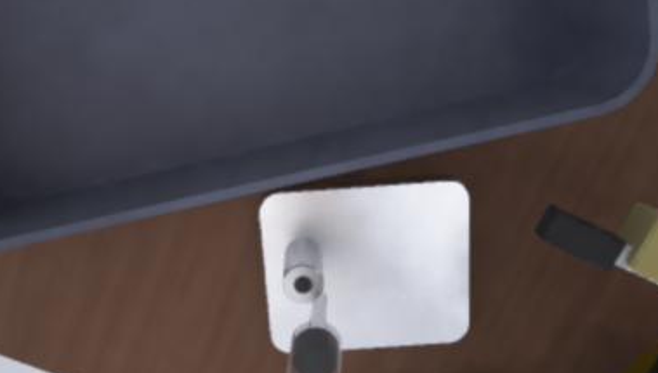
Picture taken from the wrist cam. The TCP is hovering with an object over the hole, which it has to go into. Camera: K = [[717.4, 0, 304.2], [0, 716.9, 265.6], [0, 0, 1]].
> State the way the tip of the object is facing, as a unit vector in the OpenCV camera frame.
[0.06, -0.46, 0.89]
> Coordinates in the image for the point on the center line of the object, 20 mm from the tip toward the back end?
(317, 335)
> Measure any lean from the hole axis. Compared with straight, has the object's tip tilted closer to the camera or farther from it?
Closer to the camera.
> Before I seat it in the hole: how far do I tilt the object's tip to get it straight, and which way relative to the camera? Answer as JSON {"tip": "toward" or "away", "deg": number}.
{"tip": "away", "deg": 9}
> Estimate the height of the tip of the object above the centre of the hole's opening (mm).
0.5 mm
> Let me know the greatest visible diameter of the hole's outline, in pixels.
19 px
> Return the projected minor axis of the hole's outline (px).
18 px
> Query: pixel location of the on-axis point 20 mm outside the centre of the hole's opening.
(302, 311)
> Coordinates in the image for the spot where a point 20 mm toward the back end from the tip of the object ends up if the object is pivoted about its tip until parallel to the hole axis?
(321, 324)
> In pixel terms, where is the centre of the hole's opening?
(303, 284)
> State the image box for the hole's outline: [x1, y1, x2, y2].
[293, 275, 312, 293]
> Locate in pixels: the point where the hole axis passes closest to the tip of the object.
(303, 285)
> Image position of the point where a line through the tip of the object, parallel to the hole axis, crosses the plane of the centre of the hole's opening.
(320, 296)
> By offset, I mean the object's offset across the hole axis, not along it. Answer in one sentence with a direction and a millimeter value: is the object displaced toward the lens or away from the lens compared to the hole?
It is displaced 3.6 mm away from the lens.
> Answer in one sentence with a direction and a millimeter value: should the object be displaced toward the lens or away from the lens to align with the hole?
It should be displaced 3.6 mm toward the lens.
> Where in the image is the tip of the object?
(320, 297)
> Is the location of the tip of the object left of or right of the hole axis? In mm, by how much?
right, 4.8 mm
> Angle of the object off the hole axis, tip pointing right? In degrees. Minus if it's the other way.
4
